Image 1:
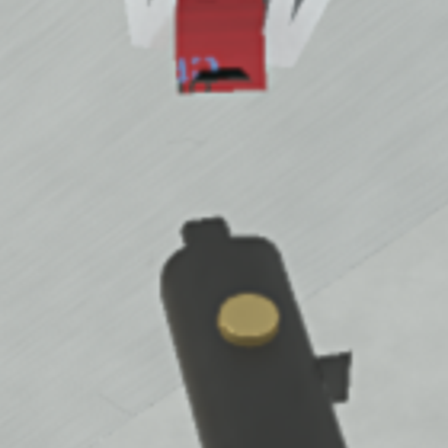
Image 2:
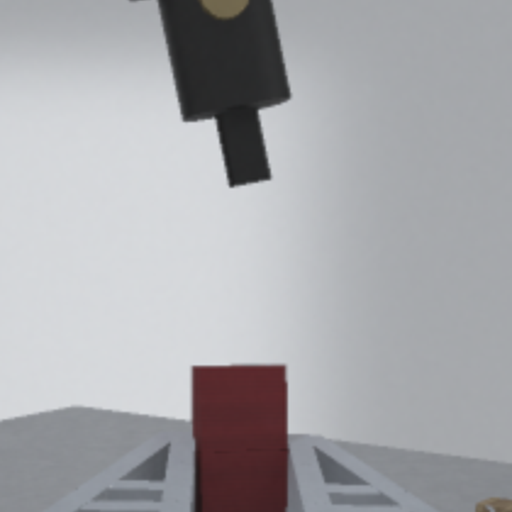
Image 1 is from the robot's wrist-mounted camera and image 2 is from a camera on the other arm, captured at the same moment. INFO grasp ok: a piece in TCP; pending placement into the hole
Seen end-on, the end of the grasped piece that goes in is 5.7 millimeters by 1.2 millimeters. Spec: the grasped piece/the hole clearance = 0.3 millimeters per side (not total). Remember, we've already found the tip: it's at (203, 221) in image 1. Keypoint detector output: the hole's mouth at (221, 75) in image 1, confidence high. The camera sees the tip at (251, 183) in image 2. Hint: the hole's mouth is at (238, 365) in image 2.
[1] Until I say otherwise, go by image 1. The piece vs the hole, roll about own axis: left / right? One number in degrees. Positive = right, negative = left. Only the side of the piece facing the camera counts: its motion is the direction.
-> 3
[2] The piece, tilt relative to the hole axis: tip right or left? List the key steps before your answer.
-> Tip at (203, 221)
30 mm back along its center line: (263, 415)
If it were straight, that would be at (206, 430)
The difference has a component of 57.0 px right
At about 9.65 px/mm, that's 57.0 / 9.65 = 5.9 mm
Its tail end leans asin(5.9 / 30) = 11° that way, so its tip points left
So: left
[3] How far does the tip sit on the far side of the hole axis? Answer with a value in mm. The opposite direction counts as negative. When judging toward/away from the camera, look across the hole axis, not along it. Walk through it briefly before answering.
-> Image 1: tip at (203, 221), hole at (221, 75)
Image 2: tip at (251, 183), hole at (238, 365)
Let g be the gap along the axis, d the offset away from image 1's camera, and s the offset to the right in image 1
s ≈ -2.4 mm
In image 1 it looks 16.7 mm out along the axis: 0.66 g + 0.75 d + 0.01 s = 16.7
In image 2 it looks 23.2 mm out along the axis: 1.0 g + 0.02 d = 23.2
Solving: g = 23.2 mm, d = 1.9 mm
So: 1.9
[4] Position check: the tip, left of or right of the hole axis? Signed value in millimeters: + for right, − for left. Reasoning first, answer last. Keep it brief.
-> Tip at (203, 221), hole at (221, 75)
Gap along the axis ≈ 23.1 mm
Pushed straight in, it lands at (201, 86)
Its miss has a component of 19.9 px left
Scale that way ≈ 8.13 px/mm
Offset = 19.9 / 8.13 = 2.4 mm
So: -2.4
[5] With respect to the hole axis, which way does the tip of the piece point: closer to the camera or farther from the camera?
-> farther
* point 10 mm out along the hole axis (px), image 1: (222, 131)
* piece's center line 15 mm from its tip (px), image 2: (227, 66)
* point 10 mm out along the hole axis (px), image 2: (237, 285)
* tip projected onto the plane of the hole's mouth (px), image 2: (254, 364)
